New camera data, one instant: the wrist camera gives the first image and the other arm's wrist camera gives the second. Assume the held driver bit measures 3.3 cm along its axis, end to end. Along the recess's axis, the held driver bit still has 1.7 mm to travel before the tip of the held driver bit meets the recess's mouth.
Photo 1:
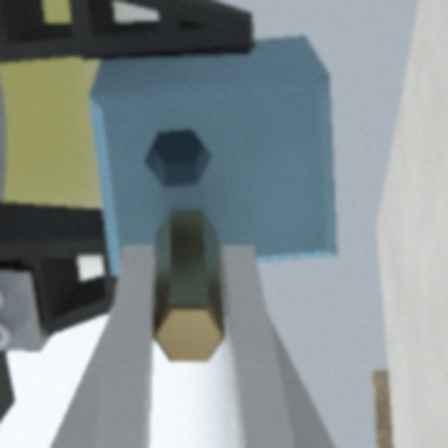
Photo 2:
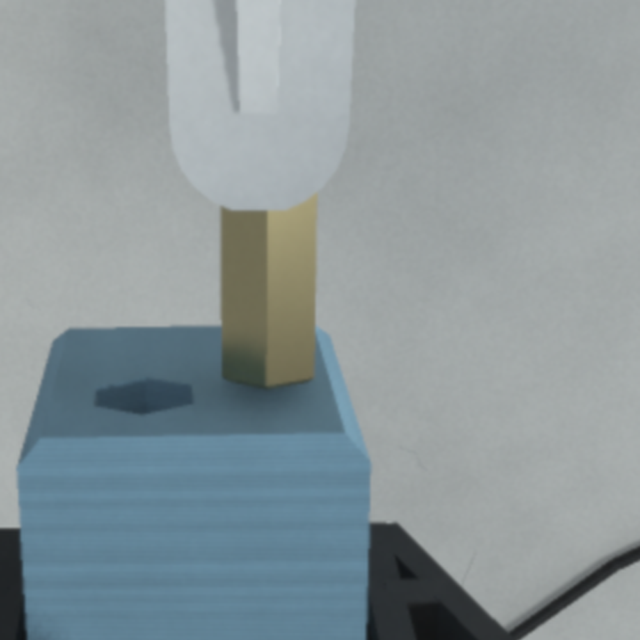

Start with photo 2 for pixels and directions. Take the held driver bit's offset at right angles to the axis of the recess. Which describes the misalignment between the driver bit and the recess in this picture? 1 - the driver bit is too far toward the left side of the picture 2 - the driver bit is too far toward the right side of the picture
2
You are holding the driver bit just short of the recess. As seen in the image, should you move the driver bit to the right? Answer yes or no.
No
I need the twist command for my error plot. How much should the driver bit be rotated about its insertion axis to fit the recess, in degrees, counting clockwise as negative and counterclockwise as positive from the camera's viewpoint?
5°
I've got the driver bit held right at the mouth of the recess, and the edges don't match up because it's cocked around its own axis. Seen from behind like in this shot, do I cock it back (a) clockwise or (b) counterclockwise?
b
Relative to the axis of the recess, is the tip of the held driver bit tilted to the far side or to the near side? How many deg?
0°
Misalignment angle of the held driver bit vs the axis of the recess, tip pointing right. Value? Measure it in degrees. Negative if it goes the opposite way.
0
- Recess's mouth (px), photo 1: (177, 158)
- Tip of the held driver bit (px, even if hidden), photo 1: (186, 232)
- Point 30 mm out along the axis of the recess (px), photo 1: (178, 235)
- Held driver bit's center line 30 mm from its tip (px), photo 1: (188, 323)
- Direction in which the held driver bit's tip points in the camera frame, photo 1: [0.00, -0.37, 0.93]
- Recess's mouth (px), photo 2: (143, 395)
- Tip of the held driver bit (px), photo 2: (268, 374)
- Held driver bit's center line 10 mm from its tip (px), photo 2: (269, 269)
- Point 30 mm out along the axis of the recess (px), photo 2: (133, 63)
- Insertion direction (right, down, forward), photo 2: [0.03, 0.93, 0.36]
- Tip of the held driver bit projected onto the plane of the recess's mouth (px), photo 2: (268, 392)
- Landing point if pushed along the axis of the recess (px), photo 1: (186, 228)
